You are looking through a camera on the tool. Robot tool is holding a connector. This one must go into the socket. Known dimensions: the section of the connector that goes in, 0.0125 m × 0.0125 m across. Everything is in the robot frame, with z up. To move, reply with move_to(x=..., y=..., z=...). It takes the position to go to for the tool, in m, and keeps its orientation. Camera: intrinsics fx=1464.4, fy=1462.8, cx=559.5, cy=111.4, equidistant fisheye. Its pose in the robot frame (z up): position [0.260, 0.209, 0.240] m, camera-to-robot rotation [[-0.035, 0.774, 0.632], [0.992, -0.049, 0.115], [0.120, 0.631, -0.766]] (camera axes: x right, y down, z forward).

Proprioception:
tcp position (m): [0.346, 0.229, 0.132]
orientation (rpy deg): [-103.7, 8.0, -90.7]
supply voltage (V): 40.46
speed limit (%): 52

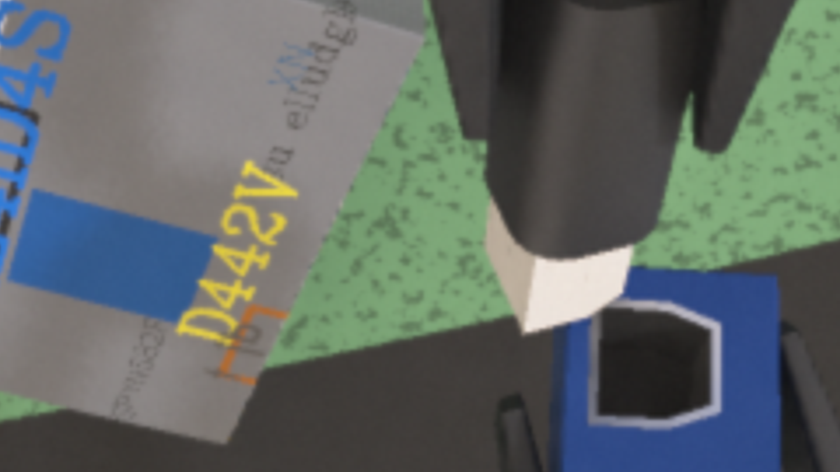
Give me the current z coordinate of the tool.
0.132

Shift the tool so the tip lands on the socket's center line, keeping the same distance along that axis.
move_to(x=0.350, y=0.239, z=0.141)
